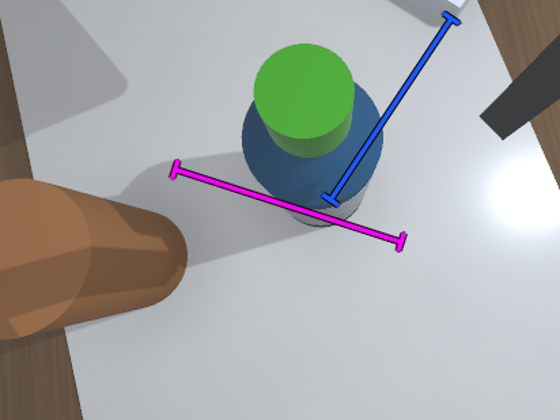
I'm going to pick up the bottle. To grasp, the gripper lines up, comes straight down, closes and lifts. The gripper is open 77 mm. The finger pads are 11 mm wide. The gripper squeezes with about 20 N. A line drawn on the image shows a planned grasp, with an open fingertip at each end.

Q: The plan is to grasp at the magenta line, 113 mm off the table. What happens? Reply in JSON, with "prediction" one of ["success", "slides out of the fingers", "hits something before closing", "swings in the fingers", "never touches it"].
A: {"prediction": "never touches it"}
